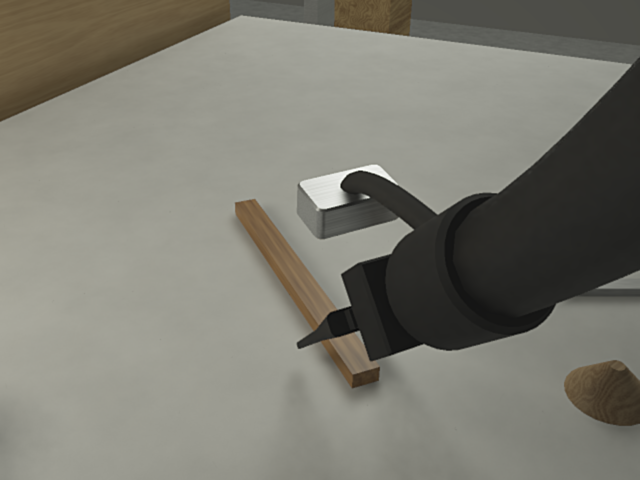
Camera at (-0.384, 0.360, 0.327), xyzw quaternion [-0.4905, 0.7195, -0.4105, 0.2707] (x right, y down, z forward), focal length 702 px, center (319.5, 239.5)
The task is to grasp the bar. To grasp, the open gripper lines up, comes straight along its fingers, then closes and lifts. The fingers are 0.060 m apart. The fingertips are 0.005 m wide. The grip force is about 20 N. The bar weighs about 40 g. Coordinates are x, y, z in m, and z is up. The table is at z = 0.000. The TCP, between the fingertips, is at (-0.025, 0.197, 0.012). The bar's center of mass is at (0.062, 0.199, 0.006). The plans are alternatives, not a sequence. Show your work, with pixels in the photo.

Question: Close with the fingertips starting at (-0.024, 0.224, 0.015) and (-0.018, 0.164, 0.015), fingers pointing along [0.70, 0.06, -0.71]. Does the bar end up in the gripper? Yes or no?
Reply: Open fingertips: (302, 338) and (376, 315)
Their height above the table: 0.015 m
Way in: clear.
Between the pads: nothing. They close 0.001 m to the side of it.
Answer: No

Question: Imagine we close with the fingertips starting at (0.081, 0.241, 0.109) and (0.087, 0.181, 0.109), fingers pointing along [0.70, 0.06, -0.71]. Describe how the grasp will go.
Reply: Open fingertips: (231, 159) and (304, 145)
Their height above the table: 0.109 m
Way in: clear.
Between the pads: nothing. They close 0.134 m to the side of it.
Answer: The fingers miss it, and close on air.
